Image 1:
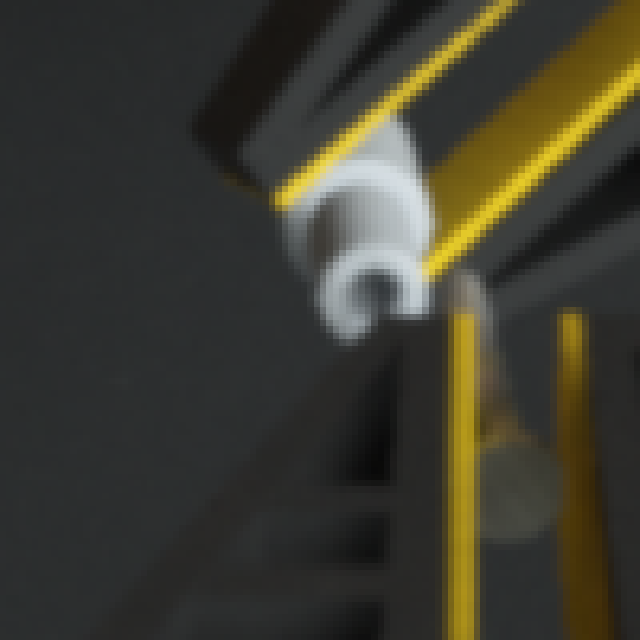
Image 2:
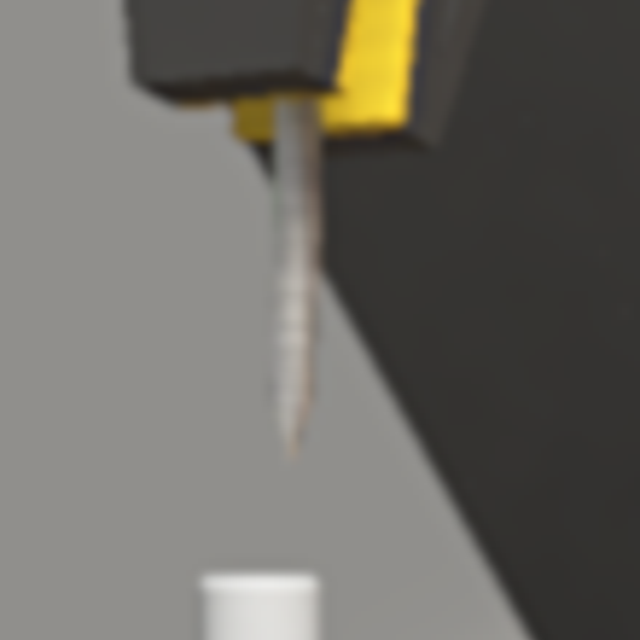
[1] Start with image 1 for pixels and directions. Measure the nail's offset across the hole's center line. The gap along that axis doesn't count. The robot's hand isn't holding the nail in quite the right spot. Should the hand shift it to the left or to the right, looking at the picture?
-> It should shift it to the left.
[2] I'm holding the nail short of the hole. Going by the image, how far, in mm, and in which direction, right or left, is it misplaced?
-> 5.6 mm, right
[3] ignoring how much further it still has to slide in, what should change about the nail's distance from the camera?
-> make it farther
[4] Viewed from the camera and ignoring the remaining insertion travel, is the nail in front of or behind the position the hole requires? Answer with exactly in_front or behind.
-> in_front
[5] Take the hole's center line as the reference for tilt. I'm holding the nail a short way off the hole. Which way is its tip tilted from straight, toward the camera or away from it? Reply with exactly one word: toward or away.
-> away
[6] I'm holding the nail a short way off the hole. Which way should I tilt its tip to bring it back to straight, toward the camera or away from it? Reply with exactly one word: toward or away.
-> toward
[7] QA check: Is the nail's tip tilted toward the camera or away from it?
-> The tip is tilted 2° away from the camera.
